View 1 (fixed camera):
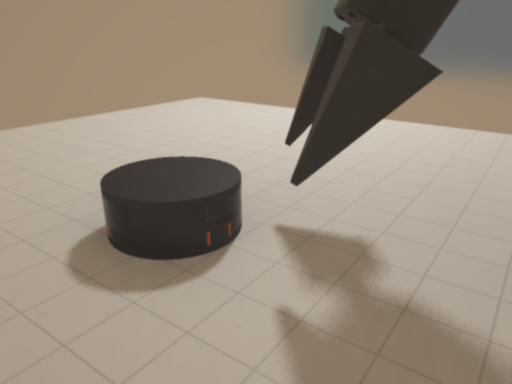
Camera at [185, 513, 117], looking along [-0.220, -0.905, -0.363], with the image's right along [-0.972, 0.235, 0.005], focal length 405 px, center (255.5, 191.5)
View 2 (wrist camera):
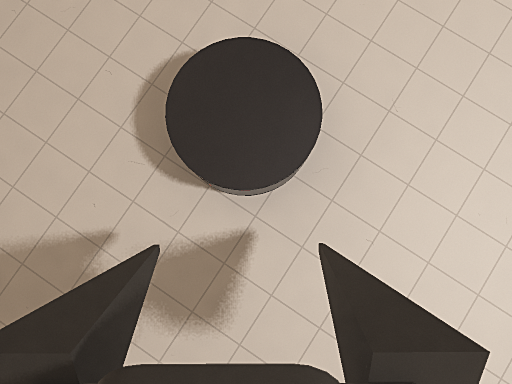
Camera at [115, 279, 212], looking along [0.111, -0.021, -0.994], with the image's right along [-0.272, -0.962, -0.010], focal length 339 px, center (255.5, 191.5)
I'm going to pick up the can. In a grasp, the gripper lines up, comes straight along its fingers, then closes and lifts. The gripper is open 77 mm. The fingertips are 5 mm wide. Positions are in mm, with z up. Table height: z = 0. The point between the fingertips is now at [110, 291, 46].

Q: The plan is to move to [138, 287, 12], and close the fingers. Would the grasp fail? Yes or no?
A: Yes

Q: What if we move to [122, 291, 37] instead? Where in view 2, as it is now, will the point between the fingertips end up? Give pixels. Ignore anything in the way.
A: [233, 222]

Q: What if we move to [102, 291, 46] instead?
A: [243, 263]

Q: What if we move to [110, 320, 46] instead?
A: [179, 263]
